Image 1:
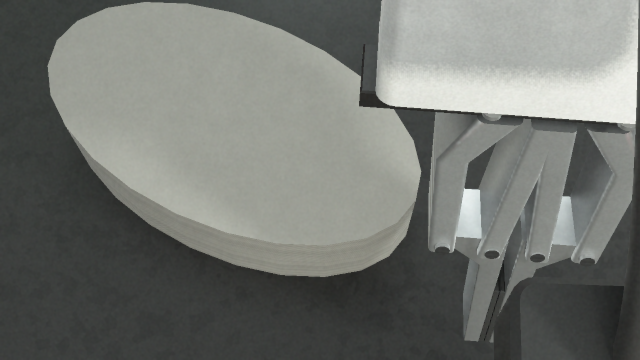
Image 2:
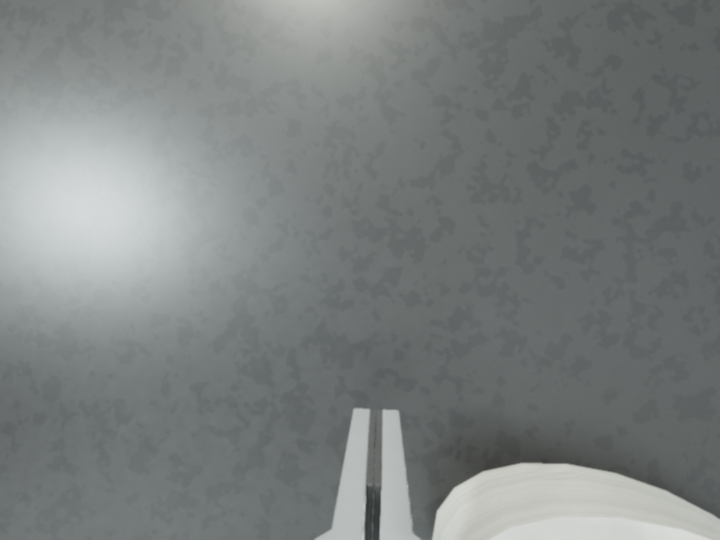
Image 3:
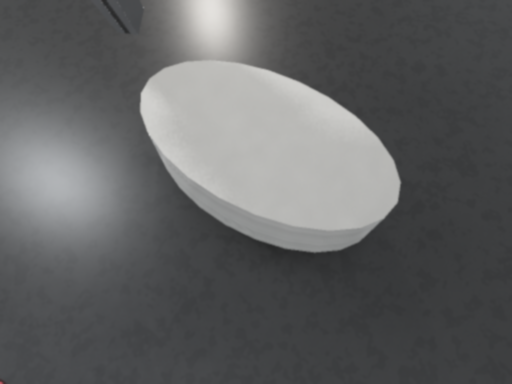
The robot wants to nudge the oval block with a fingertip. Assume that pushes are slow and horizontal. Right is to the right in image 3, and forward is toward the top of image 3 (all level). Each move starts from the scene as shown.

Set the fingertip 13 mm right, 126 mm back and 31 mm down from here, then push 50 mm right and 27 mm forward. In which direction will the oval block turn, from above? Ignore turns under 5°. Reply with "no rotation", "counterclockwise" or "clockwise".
no rotation

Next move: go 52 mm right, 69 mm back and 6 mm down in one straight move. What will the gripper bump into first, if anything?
The oval block

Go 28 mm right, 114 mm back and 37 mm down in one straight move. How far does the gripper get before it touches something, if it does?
About 45 mm

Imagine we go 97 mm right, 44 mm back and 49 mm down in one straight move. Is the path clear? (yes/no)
no
